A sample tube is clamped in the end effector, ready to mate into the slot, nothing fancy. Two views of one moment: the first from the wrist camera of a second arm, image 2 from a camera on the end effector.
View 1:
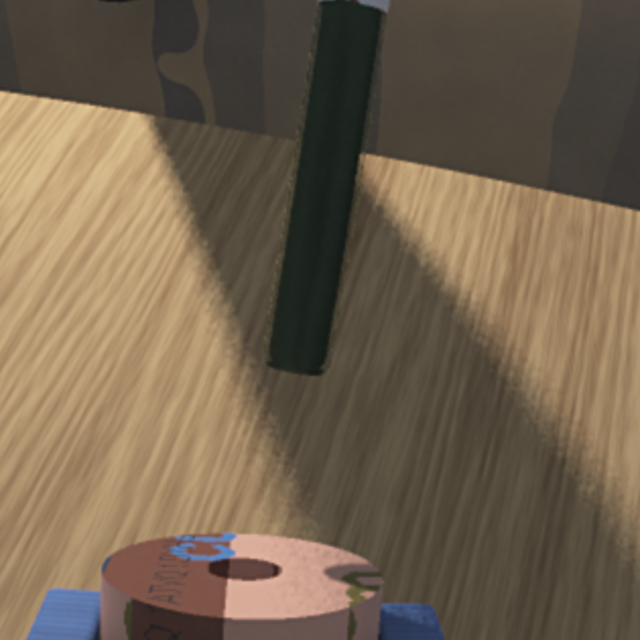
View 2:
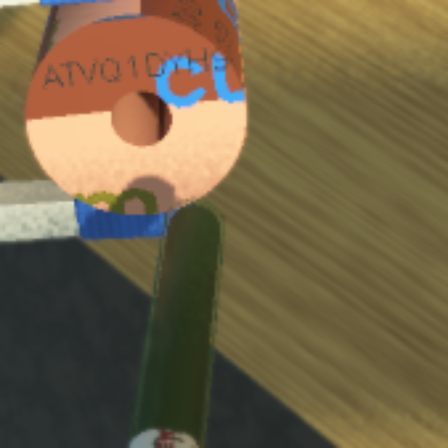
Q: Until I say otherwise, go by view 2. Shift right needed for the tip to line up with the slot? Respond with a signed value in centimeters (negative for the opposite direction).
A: -0.87

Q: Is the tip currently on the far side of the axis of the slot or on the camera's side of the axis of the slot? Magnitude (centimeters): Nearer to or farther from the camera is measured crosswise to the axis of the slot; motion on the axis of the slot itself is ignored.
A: Far side, 0.43 cm

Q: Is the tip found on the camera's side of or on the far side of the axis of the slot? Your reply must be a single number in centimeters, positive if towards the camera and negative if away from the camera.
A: -0.43

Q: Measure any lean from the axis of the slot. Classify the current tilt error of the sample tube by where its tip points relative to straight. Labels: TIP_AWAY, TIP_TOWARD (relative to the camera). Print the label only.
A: TIP_TOWARD

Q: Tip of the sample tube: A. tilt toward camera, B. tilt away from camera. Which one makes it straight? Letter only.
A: B

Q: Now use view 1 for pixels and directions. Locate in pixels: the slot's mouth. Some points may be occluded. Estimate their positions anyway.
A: (244, 568)

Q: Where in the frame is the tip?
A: (295, 367)

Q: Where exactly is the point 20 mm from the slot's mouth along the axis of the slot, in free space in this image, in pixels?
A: (250, 415)

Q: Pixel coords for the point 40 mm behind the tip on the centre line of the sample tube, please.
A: (343, 65)

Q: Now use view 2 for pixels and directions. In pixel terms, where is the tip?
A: (195, 220)

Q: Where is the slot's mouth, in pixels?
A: (141, 119)

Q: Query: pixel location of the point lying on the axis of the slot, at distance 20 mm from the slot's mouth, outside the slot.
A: (137, 175)

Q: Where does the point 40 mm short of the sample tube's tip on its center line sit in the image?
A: (171, 411)

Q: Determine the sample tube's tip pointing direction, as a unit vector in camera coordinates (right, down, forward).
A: [0.10, -0.64, 0.76]

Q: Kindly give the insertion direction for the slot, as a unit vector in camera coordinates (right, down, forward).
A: [0.02, -0.54, 0.84]

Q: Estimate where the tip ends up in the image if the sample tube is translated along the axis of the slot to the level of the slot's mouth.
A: (194, 145)

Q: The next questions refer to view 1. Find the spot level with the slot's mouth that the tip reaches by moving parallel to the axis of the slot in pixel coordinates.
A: (286, 553)
